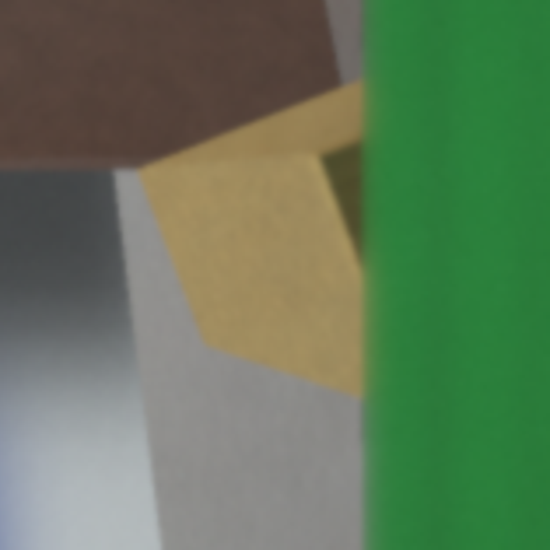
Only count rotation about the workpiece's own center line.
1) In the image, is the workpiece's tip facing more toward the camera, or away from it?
Away
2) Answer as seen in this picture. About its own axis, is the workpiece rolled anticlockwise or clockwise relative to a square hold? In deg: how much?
Anticlockwise, 22°
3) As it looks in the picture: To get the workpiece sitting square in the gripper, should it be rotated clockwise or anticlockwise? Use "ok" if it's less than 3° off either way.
Clockwise
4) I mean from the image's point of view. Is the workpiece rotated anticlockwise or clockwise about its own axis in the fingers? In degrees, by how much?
Anticlockwise, 22°
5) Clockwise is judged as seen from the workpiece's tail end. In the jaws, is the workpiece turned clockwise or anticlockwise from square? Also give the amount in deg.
Anticlockwise, 22°
